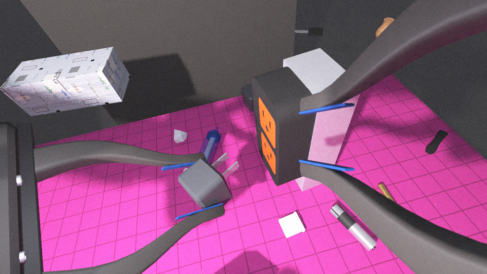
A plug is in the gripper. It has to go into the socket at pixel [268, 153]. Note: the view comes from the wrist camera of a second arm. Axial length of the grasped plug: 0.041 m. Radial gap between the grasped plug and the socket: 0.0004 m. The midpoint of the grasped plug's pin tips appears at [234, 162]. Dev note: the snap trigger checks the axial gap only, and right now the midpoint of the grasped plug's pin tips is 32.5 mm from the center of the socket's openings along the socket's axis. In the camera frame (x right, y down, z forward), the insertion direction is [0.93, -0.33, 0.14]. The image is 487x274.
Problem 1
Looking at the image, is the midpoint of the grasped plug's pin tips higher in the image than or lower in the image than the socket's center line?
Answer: Higher
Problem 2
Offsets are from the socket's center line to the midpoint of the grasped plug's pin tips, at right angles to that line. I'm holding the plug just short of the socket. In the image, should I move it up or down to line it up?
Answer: down
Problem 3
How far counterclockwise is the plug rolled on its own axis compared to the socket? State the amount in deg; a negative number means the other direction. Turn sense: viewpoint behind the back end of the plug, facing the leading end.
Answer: 3
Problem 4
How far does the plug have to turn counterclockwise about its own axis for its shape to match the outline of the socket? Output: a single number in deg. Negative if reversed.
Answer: -3
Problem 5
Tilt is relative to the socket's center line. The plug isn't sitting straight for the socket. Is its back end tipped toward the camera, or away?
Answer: Toward
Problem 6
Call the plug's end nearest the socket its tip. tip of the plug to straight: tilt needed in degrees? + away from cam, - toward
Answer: -12°
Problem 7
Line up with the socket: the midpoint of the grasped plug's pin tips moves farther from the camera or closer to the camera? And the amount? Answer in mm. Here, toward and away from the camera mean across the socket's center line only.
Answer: Can't tell exactly from this view: somewhere between 12.0 mm farther and 30.0 mm farther. A closer look or another angle would help.
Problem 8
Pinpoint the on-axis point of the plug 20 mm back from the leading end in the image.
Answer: [215, 179]
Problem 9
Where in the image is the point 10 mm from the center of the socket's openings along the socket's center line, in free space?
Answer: [257, 157]
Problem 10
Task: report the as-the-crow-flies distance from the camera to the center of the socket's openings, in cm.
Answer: 21.3 cm
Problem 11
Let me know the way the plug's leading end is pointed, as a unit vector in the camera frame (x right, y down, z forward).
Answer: [0.71, -0.61, 0.35]
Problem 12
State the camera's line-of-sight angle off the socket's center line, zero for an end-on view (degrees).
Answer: 78
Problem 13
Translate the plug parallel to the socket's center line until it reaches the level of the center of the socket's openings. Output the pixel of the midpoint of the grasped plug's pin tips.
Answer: [271, 148]
